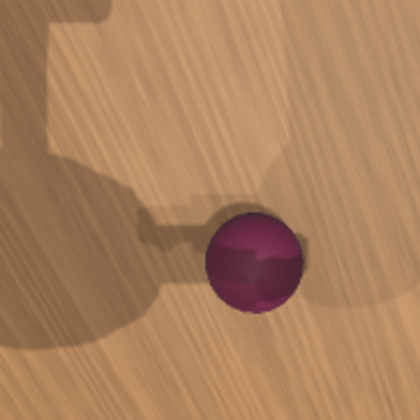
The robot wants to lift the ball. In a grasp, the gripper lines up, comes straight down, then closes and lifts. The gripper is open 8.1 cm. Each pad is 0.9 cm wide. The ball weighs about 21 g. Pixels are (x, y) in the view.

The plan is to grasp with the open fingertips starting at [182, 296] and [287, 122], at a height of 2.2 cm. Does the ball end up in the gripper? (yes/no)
no
